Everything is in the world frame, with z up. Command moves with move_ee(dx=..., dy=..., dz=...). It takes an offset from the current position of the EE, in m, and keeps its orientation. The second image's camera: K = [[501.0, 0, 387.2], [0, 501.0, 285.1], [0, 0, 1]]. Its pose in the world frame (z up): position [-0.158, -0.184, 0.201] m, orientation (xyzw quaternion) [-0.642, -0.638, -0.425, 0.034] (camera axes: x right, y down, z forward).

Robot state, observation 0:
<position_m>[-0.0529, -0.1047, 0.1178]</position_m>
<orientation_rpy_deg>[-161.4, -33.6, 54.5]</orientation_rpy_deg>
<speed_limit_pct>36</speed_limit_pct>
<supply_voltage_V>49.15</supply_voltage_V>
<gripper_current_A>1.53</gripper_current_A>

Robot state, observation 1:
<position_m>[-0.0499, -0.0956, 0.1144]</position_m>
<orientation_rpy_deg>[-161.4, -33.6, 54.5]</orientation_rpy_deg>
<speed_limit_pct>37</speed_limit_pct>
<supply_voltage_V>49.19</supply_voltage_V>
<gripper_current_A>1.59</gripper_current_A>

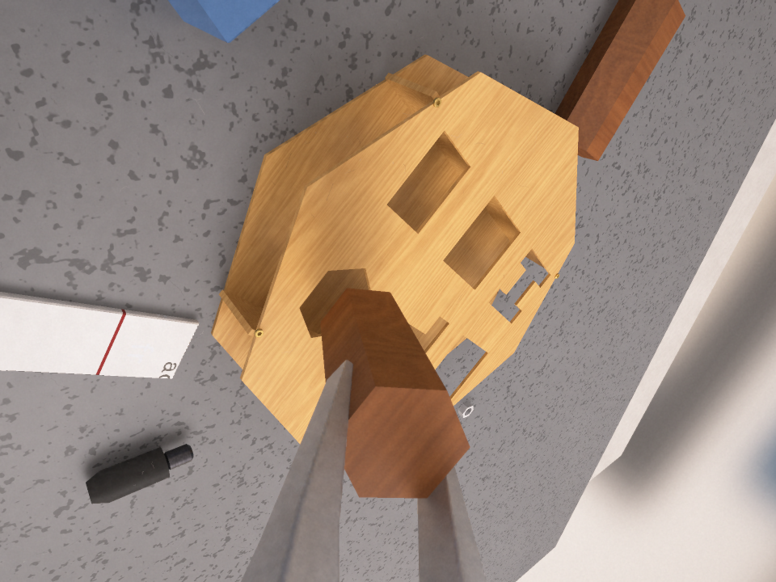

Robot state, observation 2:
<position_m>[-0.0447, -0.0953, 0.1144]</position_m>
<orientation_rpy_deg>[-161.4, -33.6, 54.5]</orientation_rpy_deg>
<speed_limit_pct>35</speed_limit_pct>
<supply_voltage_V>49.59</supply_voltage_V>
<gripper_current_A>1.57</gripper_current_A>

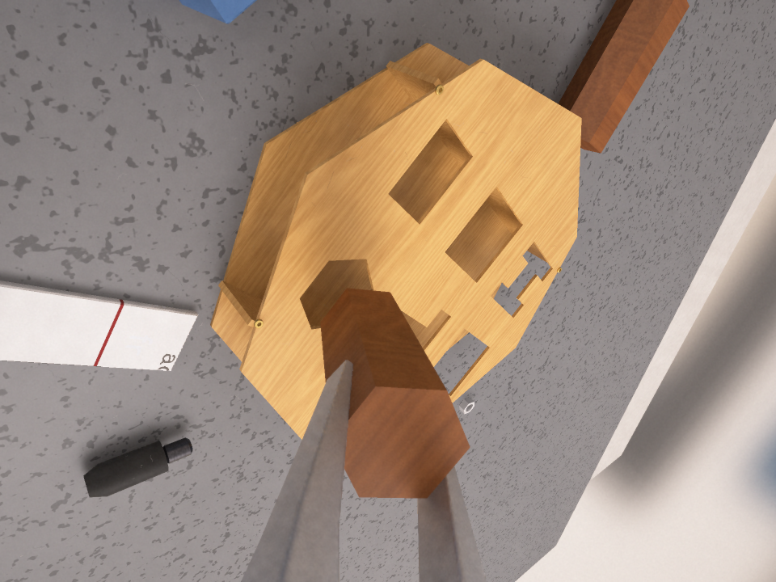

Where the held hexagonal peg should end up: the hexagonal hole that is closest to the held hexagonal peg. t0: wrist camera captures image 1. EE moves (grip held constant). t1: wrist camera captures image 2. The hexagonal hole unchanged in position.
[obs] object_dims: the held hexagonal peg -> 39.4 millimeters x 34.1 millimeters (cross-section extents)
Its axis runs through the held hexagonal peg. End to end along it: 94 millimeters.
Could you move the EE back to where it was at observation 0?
move_ee(dx=-0.0082, dy=-0.0094, dz=0.0034)
